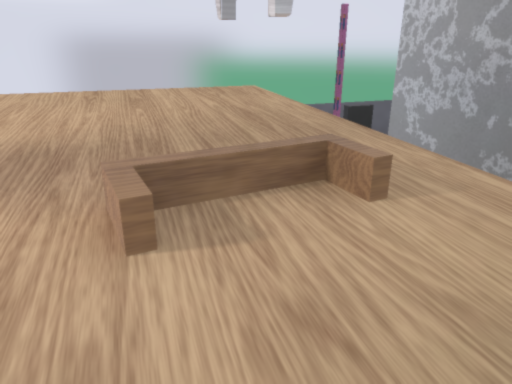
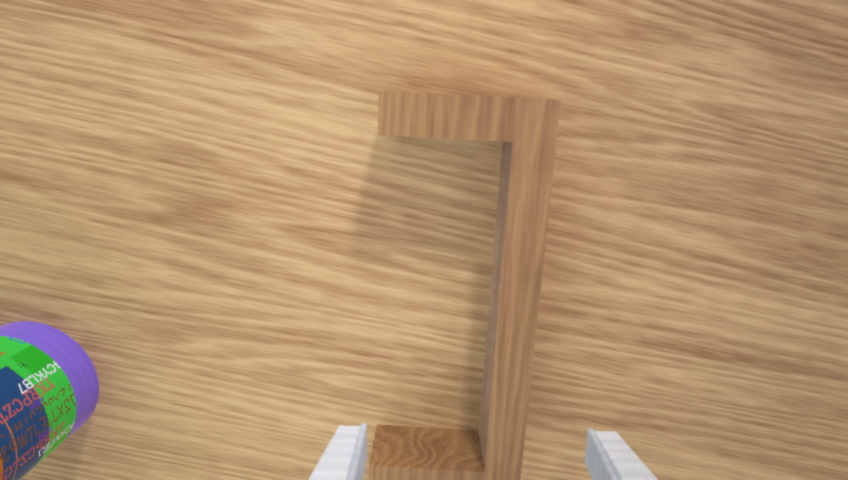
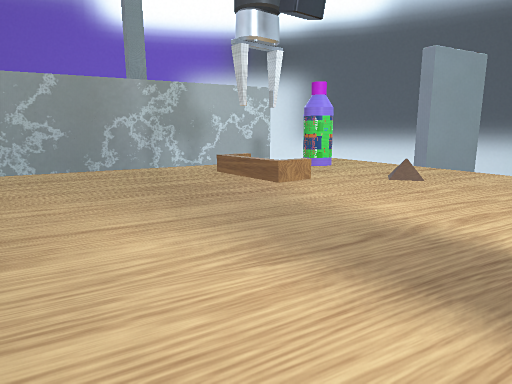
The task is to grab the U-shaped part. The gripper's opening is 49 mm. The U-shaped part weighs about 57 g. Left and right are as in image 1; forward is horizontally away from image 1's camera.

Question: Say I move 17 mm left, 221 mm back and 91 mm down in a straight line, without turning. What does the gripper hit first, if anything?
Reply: Nothing
